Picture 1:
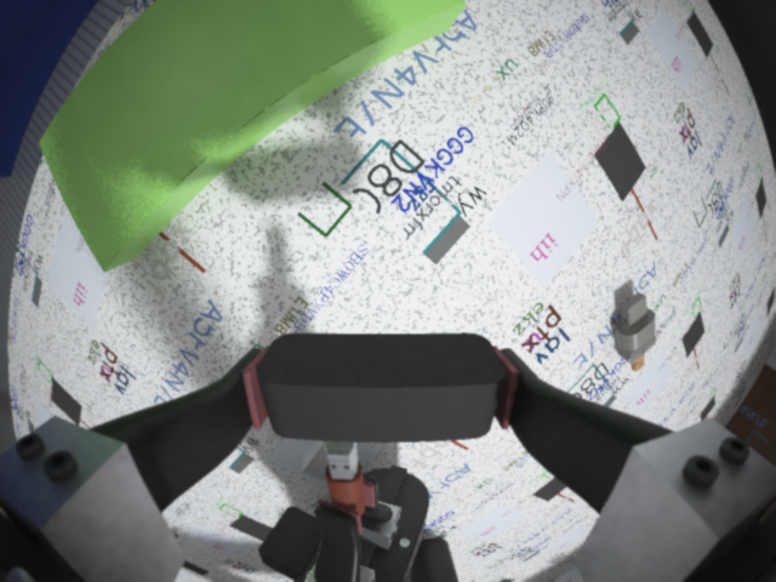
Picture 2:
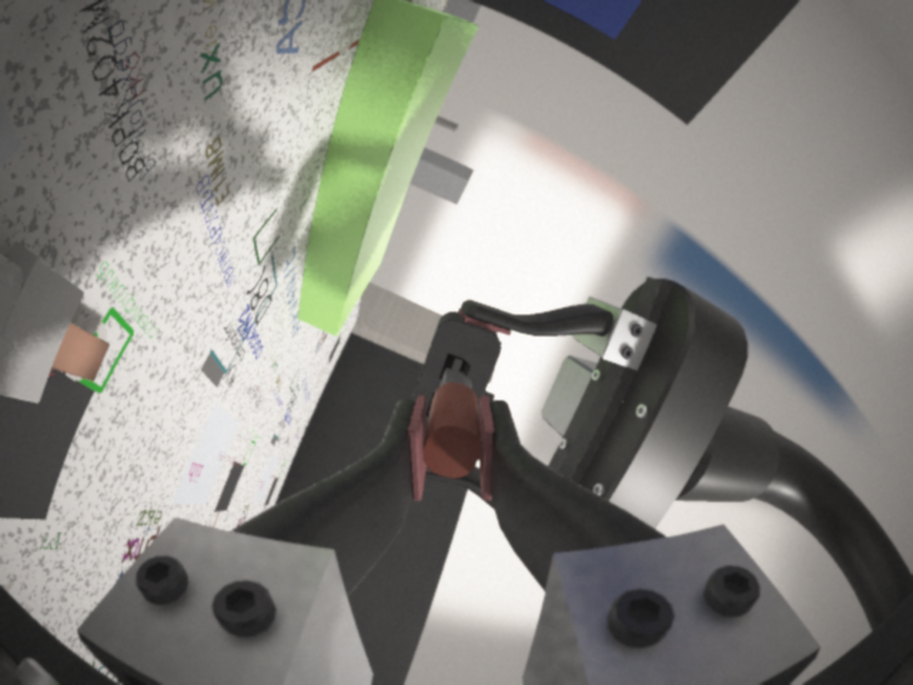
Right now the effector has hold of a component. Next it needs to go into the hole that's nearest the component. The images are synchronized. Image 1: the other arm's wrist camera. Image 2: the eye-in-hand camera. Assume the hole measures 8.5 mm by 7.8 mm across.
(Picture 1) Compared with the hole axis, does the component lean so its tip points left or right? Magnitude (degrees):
0°

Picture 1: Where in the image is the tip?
[339, 444]

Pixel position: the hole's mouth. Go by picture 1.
[334, 409]

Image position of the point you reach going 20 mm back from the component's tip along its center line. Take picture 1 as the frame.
[345, 484]

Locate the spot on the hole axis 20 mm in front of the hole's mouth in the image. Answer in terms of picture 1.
[341, 459]

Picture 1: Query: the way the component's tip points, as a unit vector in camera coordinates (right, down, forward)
[0.00, -0.93, -0.38]

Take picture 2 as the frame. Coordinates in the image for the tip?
[454, 385]

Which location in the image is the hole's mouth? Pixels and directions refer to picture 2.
[455, 370]

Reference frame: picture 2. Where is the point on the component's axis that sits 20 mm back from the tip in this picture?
[453, 418]

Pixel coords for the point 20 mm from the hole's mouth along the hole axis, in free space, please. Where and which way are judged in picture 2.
[454, 395]

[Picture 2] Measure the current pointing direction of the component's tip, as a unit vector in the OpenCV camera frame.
[0.01, -0.24, 0.97]

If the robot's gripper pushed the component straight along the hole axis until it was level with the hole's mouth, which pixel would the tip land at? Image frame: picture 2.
[455, 370]

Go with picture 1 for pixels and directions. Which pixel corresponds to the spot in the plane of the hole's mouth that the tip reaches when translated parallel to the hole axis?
[334, 409]
